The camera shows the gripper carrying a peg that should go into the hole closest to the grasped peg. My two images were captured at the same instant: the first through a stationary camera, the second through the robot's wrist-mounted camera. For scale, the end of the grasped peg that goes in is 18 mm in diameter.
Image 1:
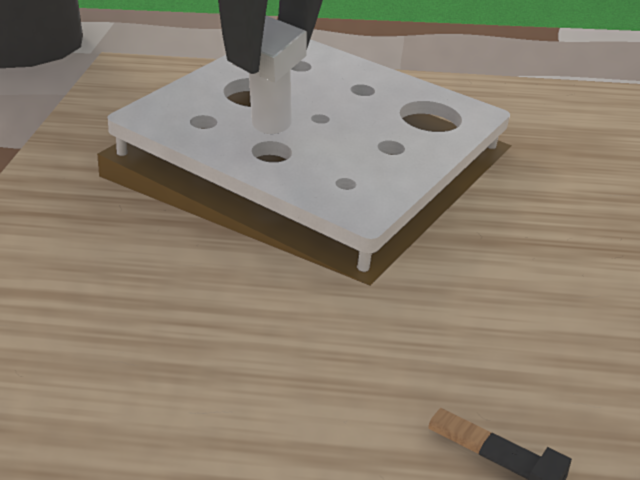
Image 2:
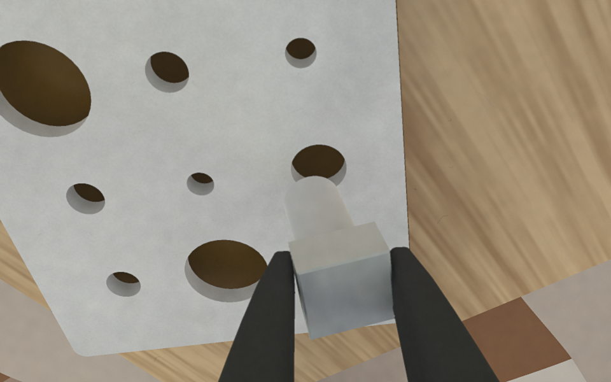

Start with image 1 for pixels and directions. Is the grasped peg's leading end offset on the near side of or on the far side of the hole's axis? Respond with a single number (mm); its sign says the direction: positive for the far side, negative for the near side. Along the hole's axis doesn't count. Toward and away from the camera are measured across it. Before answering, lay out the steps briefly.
Image 1: leading end at (272, 123), hole at (271, 151)
Image 2: leading end at (310, 198), hole at (318, 168)
Let g be the gap along the axis, d the offset away from image 1's camera, and s the offset to the right in image 1
s ≈ -0.7 mm
In image 1 it looks 12.7 mm out along the axis: 0.85 g + 0.53 d = 12.7
In image 2 it looks -3.1 mm across the axis (right is positive): -0.78 d - 0.63 s = -3.1
Solving: g = 12.1 mm, d = 4.5 mm
Final answer: 4.5
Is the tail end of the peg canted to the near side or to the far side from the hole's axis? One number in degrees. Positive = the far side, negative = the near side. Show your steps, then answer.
If it were straight, the peg would be seen about 60° from end-on
It's seen about 51° from end-on
Its tail end leans 60 - 51 = 9° to the near side, so its leading end points to the far side
Final answer: -9
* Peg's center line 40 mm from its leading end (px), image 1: (268, 49)
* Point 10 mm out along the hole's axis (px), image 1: (272, 132)
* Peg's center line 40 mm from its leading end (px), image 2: (341, 278)
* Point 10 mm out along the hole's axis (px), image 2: (319, 185)
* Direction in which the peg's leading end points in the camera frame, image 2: [-0.19, -0.50, 0.85]
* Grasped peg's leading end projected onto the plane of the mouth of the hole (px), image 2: (310, 177)
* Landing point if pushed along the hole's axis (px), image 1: (270, 146)
